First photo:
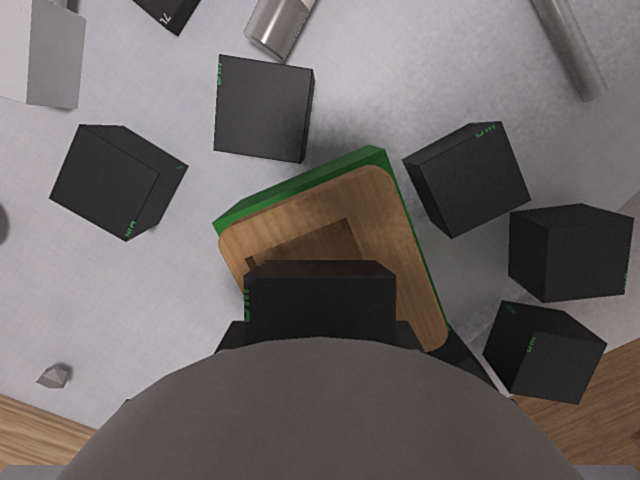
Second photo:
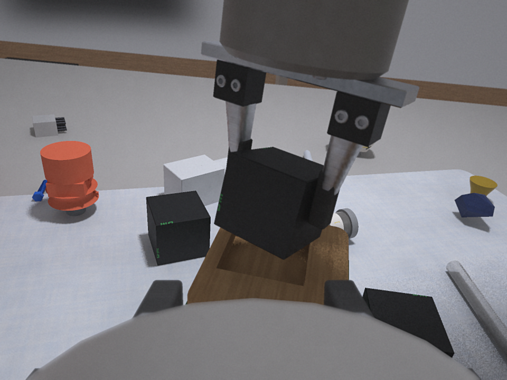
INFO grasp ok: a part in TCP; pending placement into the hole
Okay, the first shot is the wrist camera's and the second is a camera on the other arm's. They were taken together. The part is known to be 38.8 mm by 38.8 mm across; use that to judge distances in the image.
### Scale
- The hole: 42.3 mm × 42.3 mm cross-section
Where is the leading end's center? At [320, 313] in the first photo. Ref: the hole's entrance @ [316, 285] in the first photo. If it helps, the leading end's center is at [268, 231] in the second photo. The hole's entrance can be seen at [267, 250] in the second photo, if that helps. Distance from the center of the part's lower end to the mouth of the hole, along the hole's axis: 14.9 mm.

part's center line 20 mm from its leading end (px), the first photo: [320, 331]
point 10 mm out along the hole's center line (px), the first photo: [315, 297]
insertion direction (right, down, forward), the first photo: [0.02, -0.29, 0.96]
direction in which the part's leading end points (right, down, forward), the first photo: [0.00, -0.06, 1.00]
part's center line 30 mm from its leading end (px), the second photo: [284, 174]
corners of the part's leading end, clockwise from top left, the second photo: [215, 224], [257, 209], [318, 237], [283, 259]
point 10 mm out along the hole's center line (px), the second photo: [269, 234]
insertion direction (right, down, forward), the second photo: [-0.08, 0.87, 0.49]
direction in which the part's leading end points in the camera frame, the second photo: [-0.23, 0.92, 0.31]
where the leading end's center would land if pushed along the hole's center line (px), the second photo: [265, 255]
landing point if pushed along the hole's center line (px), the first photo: [320, 295]

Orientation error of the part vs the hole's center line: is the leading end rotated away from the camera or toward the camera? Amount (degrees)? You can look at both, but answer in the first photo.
away, 13.8°

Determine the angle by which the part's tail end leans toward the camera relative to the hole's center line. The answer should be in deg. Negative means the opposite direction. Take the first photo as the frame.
+13.8

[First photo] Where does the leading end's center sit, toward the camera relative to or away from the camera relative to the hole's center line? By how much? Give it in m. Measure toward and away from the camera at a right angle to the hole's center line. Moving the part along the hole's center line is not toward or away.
away, 0.004 m

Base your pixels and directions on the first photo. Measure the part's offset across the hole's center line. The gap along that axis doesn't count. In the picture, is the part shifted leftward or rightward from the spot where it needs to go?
It's shifted rightward.

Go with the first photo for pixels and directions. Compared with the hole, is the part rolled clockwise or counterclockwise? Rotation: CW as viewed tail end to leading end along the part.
clockwise

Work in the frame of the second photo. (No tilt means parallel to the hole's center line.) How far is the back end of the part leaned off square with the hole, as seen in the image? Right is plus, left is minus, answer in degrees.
7.4°
